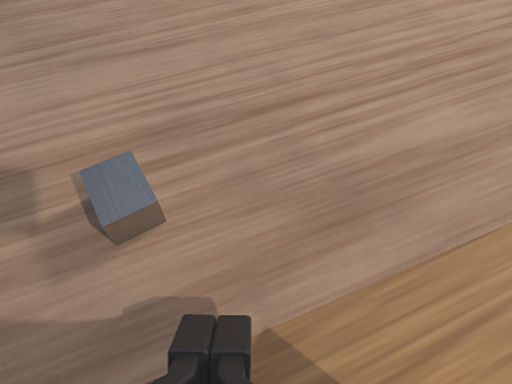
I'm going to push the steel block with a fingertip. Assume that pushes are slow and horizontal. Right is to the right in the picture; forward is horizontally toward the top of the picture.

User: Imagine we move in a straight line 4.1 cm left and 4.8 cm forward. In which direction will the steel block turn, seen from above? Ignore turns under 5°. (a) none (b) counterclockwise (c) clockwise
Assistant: c

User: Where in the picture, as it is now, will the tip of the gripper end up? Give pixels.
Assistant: [120, 213]

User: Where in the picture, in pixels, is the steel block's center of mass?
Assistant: [123, 197]

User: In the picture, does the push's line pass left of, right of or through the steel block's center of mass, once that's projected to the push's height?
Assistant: Left of it

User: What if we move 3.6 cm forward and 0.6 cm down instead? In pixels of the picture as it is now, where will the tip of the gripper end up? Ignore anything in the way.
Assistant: [223, 248]
